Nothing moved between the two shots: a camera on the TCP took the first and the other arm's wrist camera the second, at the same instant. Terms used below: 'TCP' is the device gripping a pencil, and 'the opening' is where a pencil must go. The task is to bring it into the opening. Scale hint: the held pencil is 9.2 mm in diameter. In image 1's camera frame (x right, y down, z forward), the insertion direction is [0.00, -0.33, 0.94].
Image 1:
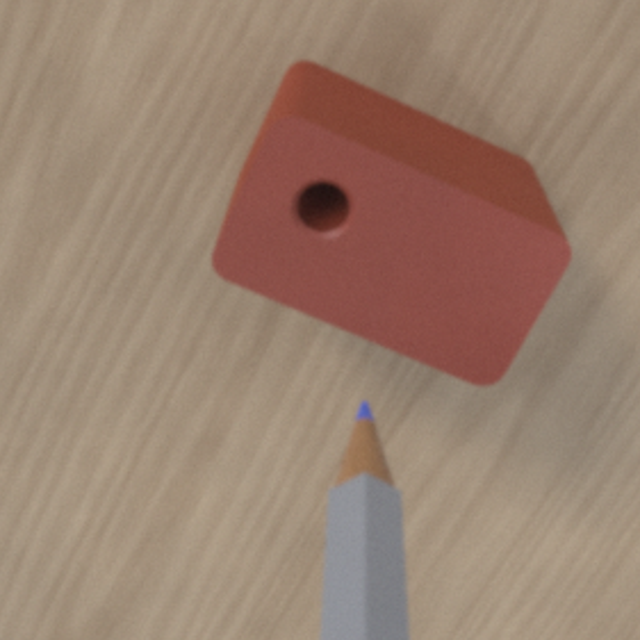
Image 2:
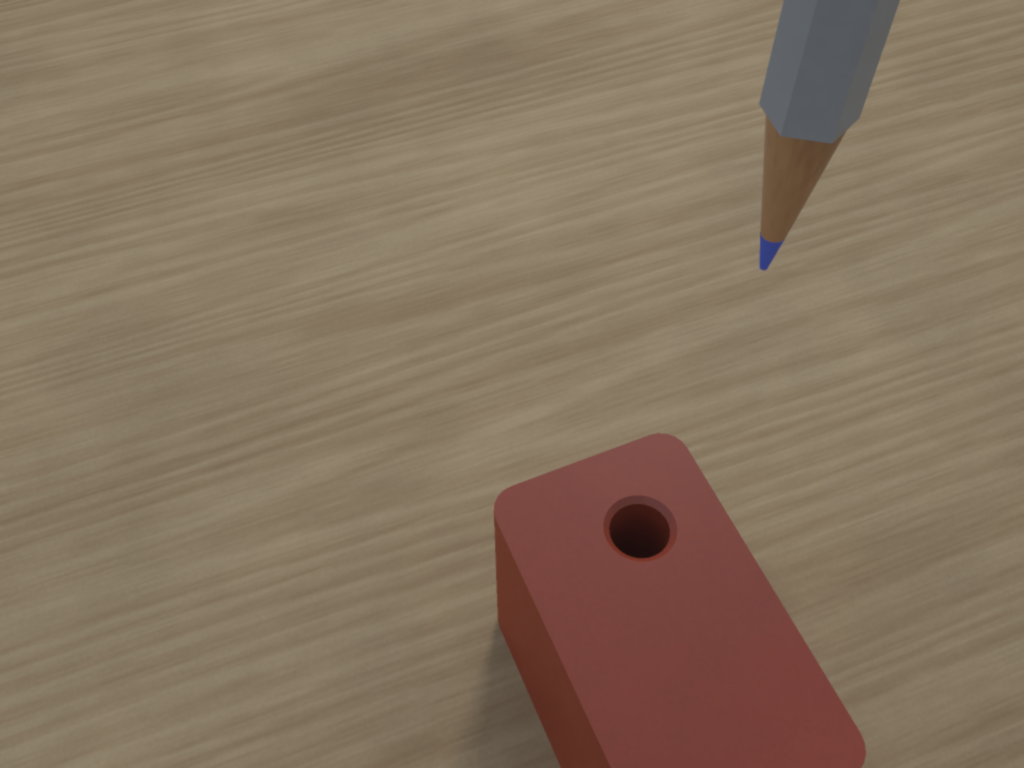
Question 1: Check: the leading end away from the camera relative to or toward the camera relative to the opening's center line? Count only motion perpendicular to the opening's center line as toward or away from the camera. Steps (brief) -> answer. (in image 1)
Image 1: leading end at (364, 404), opening at (323, 209)
Image 2: leading end at (763, 267), opening at (640, 527)
Let g be the gap along the axis, d the offset away from image 1's camera, and s the offset to the right in image 1
s ≈ 8.0 mm
In image 1 it looks 24.3 mm out along the axis: 0.36 g + 0.93 d - 0.05 s = 24.3
In image 2 it looks 30.6 mm out along the axis: 0.47 g - 0.76 d - 0.45 s = 30.6
Solving: g = 71.2 mm, d = -1.0 mm
Final answer: Toward
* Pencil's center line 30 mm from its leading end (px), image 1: (364, 559)
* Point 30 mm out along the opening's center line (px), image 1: (316, 273)
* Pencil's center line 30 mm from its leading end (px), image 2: (831, 33)
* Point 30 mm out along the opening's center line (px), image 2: (660, 431)
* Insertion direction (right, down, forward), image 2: [0.00, 0.57, 0.82]
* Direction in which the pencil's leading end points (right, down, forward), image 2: [0.00, 0.57, 0.82]
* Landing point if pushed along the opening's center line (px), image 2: (679, 555)
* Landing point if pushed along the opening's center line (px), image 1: (364, 207)
